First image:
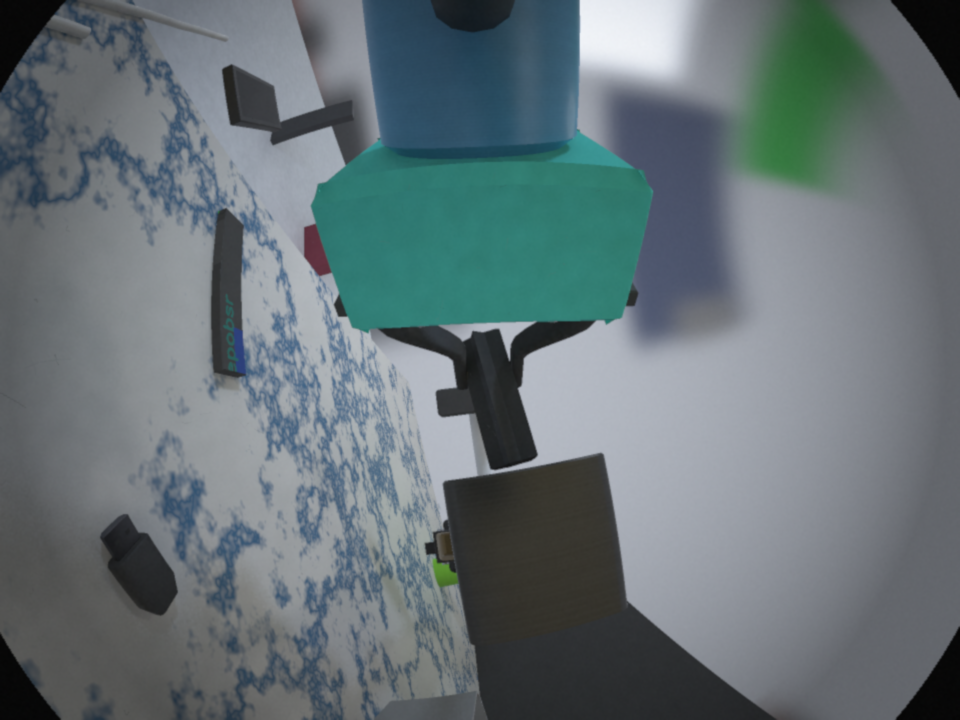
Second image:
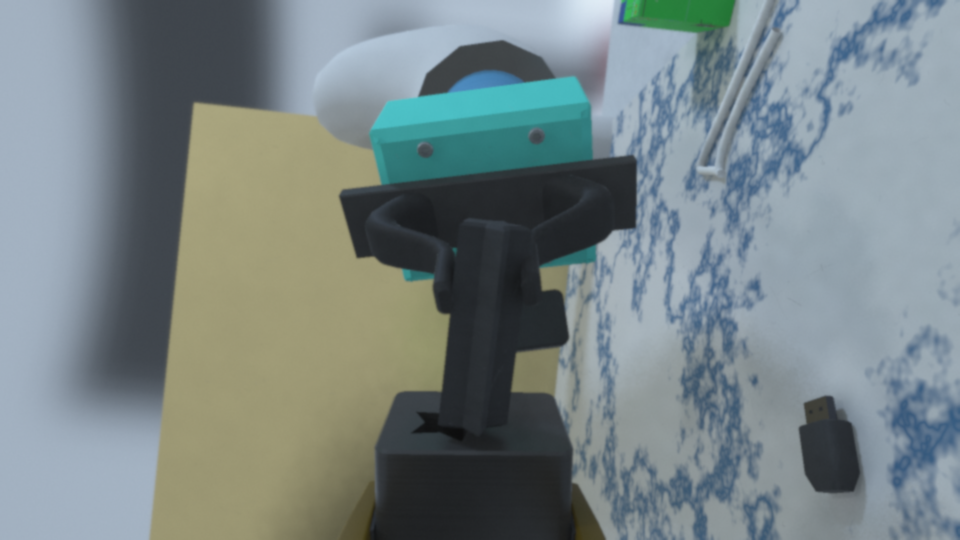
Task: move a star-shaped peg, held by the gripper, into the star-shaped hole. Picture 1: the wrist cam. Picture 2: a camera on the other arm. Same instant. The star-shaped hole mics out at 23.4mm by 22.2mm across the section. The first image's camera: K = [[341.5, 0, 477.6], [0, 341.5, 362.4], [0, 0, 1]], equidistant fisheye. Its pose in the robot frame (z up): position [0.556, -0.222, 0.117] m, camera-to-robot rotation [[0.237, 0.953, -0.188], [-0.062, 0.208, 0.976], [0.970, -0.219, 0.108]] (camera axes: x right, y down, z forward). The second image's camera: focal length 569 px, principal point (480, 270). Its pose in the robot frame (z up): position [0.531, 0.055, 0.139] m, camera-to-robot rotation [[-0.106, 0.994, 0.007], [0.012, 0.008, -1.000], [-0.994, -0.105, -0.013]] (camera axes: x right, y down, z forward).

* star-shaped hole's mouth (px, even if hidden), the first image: (535, 467)
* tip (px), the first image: (516, 464)
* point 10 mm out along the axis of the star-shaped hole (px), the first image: (530, 440)
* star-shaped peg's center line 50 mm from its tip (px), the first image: (482, 344)
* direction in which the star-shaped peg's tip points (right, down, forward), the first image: [0.25, 0.90, -0.35]
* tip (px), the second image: (470, 422)
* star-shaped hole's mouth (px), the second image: (449, 422)
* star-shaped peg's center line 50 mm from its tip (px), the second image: (491, 236)
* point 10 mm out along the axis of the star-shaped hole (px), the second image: (449, 387)
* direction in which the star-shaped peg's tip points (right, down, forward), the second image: [-0.11, 0.98, 0.18]
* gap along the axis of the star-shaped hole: 0.0023 m
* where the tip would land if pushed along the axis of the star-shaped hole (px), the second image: (470, 430)
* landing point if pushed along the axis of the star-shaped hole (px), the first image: (517, 470)
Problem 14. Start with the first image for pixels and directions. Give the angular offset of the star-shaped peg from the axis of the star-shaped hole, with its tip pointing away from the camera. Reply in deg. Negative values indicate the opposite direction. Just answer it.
-1
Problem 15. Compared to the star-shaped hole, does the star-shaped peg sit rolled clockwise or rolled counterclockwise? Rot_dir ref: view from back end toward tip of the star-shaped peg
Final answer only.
clockwise
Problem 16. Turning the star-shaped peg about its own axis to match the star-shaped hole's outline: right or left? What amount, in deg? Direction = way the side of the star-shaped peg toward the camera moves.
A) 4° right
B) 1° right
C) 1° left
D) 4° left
A
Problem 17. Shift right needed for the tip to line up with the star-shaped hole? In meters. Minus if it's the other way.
0.0066
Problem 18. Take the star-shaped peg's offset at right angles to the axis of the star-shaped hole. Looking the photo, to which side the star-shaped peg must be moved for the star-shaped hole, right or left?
Right
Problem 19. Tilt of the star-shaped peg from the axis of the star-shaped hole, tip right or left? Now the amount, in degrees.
right, 6°
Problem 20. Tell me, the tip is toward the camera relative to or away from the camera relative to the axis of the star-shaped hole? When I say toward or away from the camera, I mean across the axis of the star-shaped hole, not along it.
away
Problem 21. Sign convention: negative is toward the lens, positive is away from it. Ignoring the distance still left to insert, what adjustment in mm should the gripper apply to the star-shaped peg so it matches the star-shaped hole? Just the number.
-3.8
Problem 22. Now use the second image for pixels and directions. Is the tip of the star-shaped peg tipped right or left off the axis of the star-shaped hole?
left
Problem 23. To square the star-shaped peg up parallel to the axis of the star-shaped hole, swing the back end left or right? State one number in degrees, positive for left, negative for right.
6
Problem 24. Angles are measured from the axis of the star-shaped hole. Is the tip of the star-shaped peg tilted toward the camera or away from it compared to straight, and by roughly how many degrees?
Away from the camera, 2°
